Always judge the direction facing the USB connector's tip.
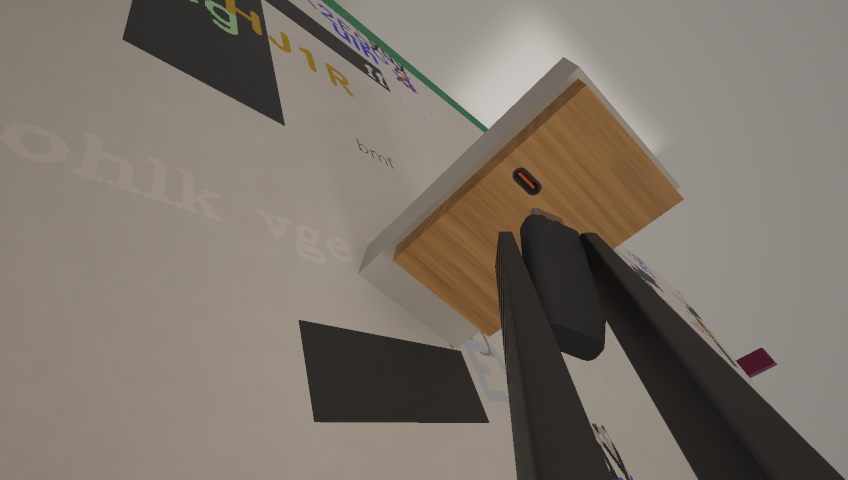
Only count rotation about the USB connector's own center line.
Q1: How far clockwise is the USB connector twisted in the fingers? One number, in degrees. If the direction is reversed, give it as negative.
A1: -19
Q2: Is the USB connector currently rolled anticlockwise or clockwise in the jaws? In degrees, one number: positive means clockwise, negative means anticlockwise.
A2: -19
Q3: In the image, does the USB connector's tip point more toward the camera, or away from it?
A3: away
